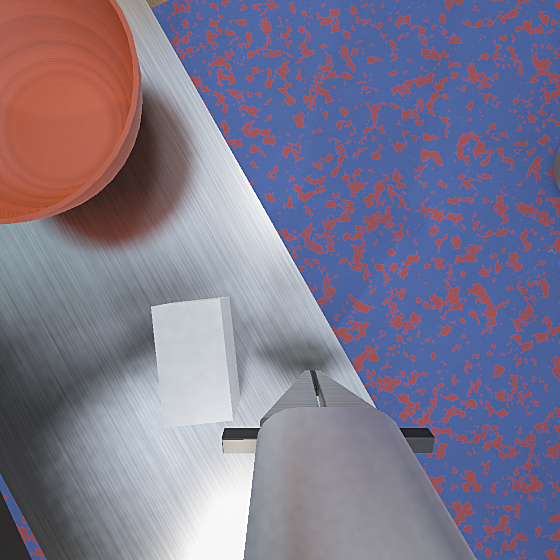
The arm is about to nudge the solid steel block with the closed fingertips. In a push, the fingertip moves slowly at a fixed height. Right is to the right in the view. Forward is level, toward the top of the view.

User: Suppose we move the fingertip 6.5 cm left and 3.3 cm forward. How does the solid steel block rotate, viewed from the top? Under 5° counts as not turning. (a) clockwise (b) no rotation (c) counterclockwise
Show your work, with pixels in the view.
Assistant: The push goes from [312, 374] to [217, 325].
In the view, it goes mostly left.
The center of mass is at [199, 356].
The push's line passes above the center of mass.
Pushing left, above the center of mass, turns it counterclockwise.
Answer: c
